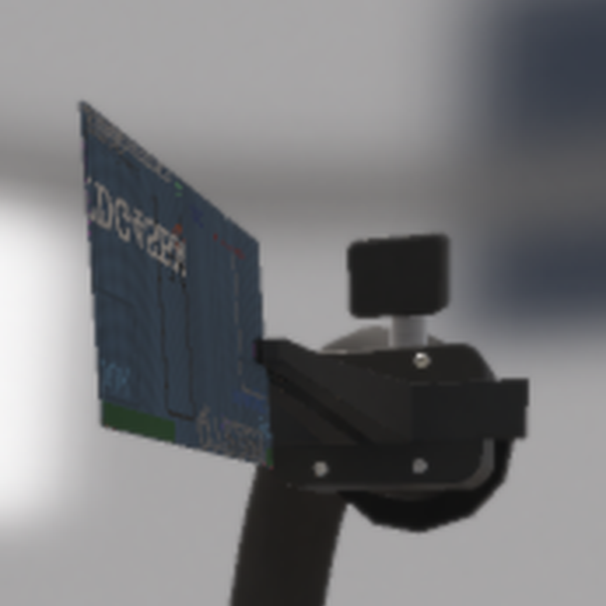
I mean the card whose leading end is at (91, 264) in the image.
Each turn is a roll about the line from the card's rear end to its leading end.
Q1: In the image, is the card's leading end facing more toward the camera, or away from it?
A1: Toward
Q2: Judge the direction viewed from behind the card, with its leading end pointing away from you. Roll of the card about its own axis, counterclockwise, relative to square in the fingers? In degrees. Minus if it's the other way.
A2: -4.7
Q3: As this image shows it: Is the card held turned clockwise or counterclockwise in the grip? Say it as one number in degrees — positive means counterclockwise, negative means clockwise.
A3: 4.7
